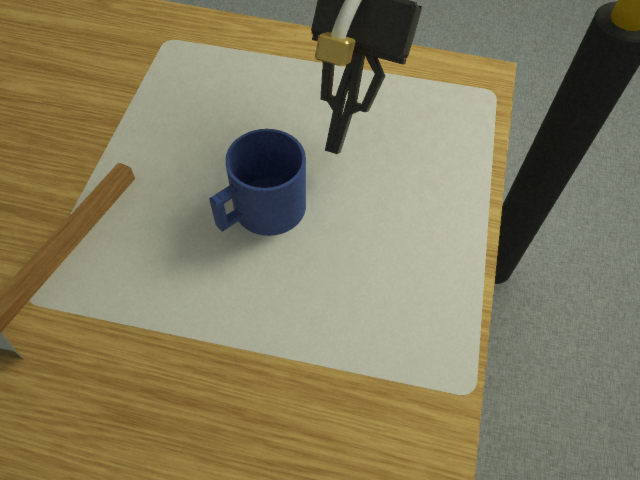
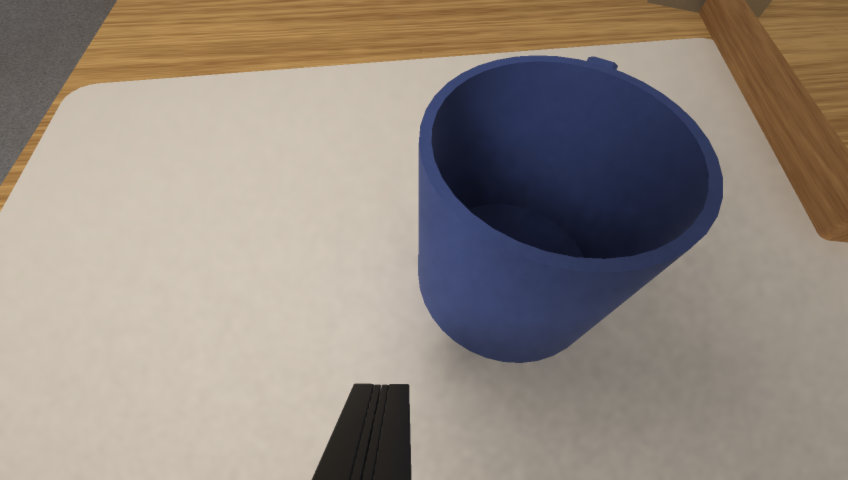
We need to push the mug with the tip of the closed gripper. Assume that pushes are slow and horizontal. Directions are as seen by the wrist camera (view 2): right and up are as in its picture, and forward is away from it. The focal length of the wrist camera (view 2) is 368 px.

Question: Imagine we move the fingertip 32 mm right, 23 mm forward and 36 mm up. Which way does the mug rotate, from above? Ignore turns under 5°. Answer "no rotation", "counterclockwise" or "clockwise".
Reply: no rotation

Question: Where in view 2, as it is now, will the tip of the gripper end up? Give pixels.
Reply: (485, 273)

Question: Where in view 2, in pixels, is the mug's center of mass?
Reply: (528, 222)

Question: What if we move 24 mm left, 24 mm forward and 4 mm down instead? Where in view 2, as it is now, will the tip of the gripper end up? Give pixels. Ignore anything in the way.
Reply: (319, 390)

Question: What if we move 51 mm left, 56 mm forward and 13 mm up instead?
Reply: (275, 320)

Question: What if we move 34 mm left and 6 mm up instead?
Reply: (258, 392)

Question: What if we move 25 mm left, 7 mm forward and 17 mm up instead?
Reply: (297, 341)
